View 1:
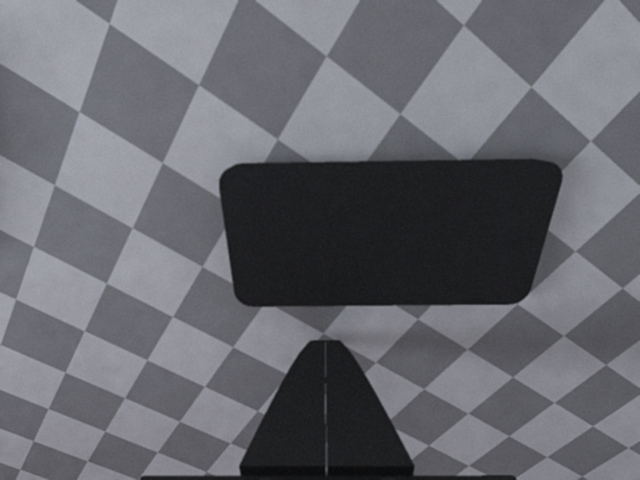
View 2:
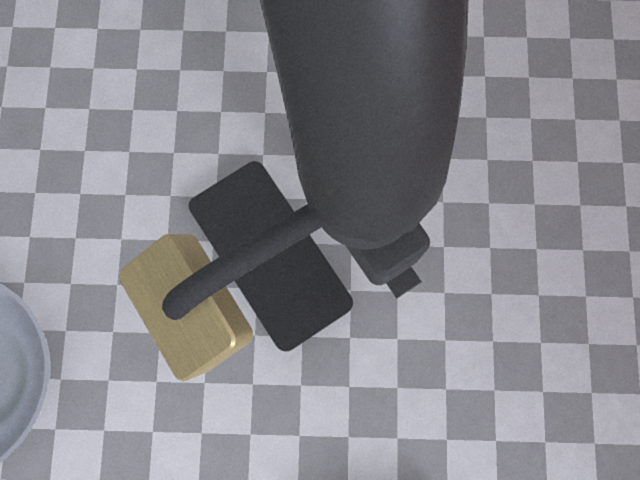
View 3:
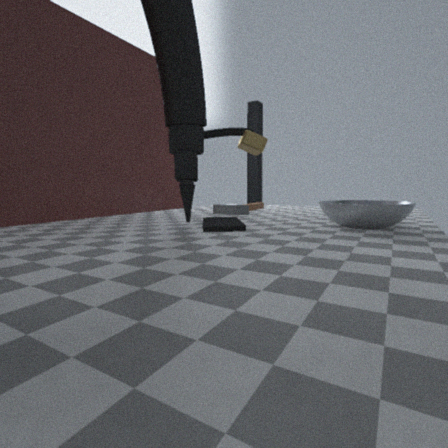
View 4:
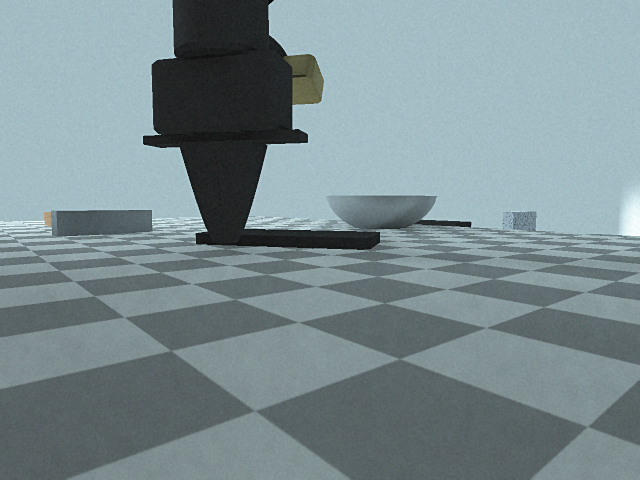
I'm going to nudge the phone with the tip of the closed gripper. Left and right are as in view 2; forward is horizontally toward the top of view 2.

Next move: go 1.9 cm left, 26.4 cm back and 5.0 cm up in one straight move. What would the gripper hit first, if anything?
Nothing
